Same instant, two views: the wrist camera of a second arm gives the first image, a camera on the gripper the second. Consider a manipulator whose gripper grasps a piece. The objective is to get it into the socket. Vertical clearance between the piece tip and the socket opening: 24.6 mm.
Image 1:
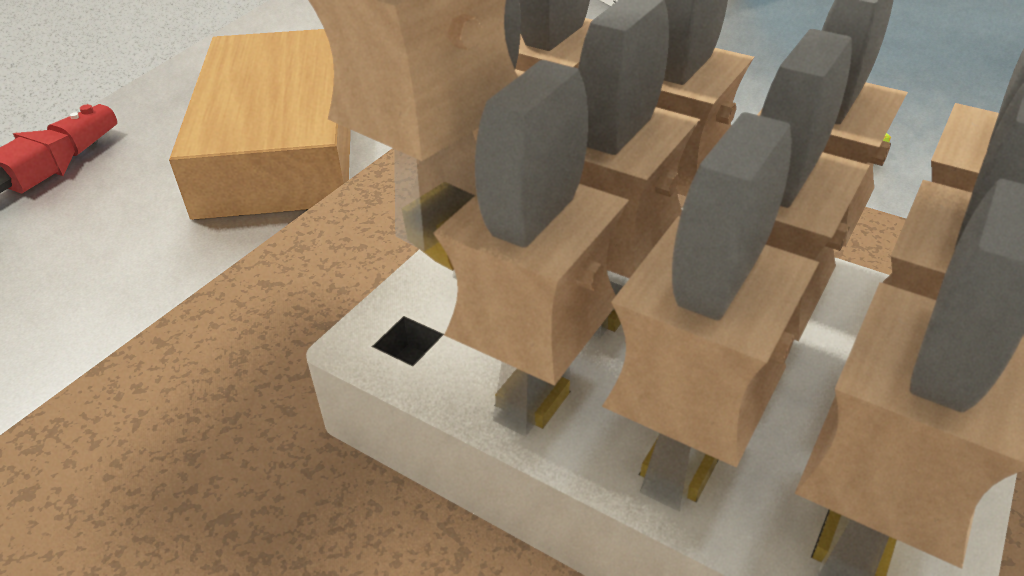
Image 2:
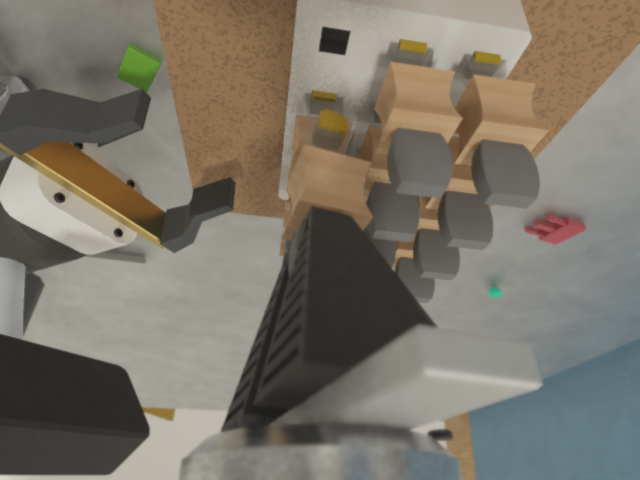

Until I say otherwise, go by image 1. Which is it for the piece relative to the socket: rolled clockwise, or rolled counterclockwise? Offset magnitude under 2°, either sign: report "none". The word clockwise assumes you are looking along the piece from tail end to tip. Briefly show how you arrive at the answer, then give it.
Across its tip, its midline runs from (443, 266) to (461, 253)
Matched to the socket, that would run from (445, 267) to (460, 252)
So it's rolled about 10° clockwise
Answer: Clockwise
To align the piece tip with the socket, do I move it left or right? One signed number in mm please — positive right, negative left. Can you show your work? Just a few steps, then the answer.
Tip at (452, 259), socket at (408, 340)
Gap along the axis ≈ 24.6 mm
Pushed straight in, it lands at (461, 359)
Its miss has a component of 50.4 px right
Scale that way ≈ 5.19 px/mm
Offset = 50.4 / 5.19 = 9.7 mm
Answer: -9.7
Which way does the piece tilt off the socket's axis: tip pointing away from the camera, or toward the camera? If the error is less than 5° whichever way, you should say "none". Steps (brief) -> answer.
Tip at (452, 259)
30 mm back along its center line: (427, 98)
If it were straight, that would be at (439, 100)
The difference has a component of 3.6 px away from the camera
At about 3.32 px/mm, that's 3.6 / 3.32 = 1.1 mm
Its tail end leans asin(1.1 / 30) = 2° that way, so its tip points toward the camera
Answer: none
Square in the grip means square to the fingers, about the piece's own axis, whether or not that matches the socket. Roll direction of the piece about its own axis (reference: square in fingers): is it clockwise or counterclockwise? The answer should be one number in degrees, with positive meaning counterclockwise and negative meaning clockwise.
3
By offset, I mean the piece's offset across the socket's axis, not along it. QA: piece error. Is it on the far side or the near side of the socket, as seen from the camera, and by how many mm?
Near side, 6.8 mm
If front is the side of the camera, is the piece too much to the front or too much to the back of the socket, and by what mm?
Too much to the front, 6.8 mm.
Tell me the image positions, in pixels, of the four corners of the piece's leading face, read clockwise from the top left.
(434, 261), (452, 249), (470, 258), (452, 271)
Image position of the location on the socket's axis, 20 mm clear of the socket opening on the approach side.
(396, 261)
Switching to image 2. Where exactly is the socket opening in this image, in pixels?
(334, 41)
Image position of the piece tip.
(330, 115)
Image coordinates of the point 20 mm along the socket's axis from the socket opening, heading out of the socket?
(332, 79)
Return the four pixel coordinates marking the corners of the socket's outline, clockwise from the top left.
(322, 26), (350, 30), (345, 55), (318, 51)
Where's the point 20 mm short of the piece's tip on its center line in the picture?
(328, 155)
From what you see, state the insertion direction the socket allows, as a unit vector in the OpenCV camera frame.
[0.04, -0.87, 0.49]
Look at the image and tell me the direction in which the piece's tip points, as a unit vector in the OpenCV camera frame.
[0.04, -0.84, 0.54]
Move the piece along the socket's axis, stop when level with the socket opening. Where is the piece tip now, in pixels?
(332, 68)
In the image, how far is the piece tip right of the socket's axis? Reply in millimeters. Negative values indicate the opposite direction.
-0.3
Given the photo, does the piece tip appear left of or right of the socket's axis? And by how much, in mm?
0.3 mm left
